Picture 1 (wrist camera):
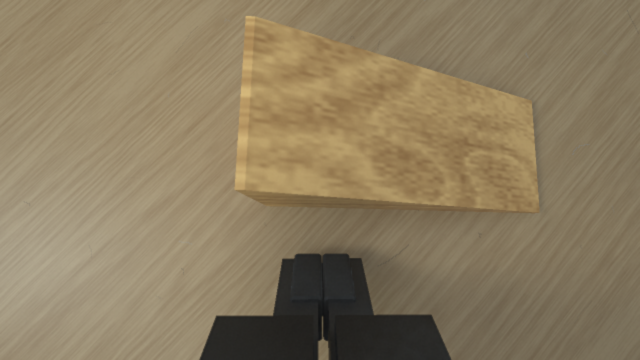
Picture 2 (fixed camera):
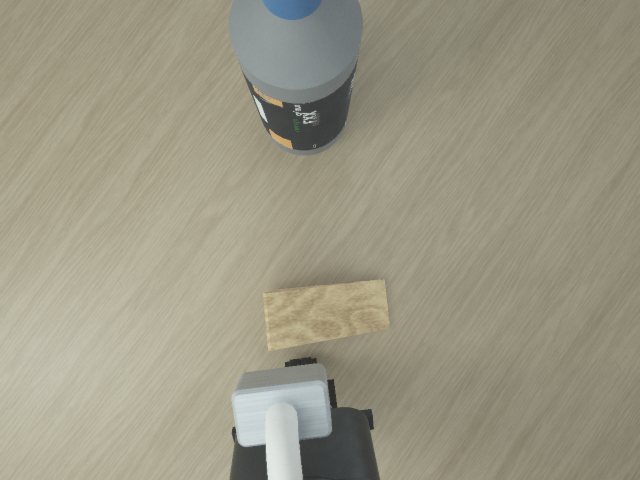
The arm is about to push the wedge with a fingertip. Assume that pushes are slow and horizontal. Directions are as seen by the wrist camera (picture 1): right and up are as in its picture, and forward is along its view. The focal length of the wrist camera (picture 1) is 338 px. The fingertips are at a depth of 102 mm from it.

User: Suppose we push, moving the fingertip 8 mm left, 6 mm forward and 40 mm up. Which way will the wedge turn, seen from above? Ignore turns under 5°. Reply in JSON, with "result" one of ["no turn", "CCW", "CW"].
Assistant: {"result": "CW"}
